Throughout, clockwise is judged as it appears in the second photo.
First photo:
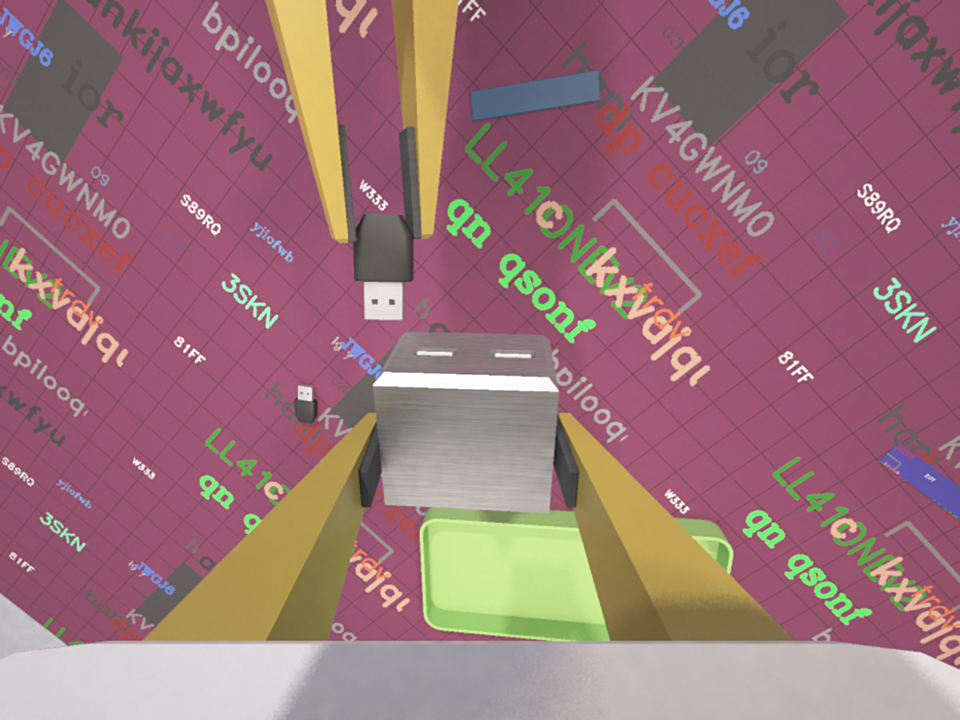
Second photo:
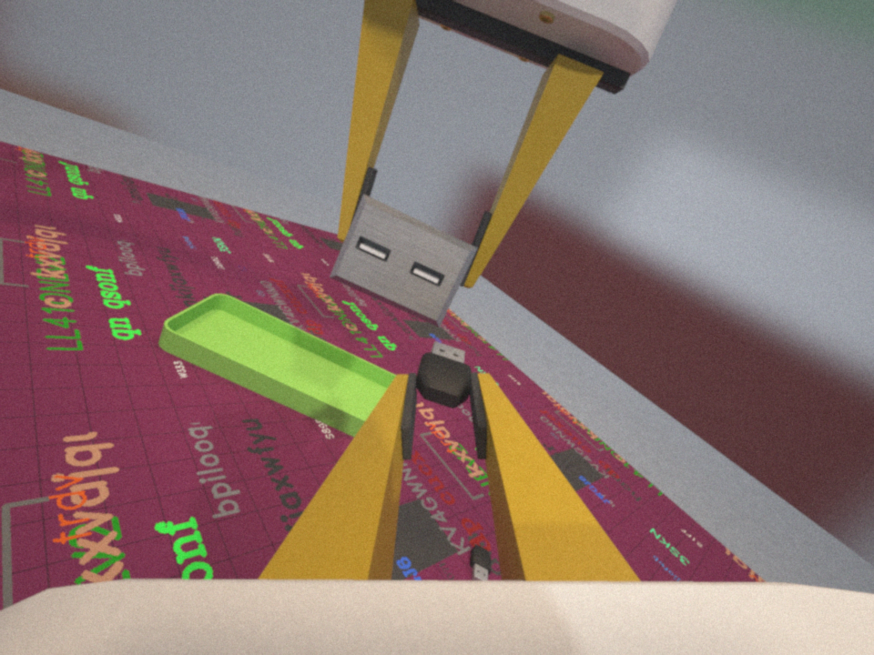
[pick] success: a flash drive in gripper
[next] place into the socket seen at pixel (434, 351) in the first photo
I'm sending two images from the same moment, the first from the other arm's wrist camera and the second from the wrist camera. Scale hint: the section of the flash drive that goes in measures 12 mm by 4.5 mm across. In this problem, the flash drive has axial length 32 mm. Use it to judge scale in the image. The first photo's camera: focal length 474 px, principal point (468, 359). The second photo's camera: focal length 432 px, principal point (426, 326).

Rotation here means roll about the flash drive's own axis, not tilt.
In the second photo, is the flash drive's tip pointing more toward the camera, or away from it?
away
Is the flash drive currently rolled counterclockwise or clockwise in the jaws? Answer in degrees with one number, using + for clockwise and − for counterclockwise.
18.9
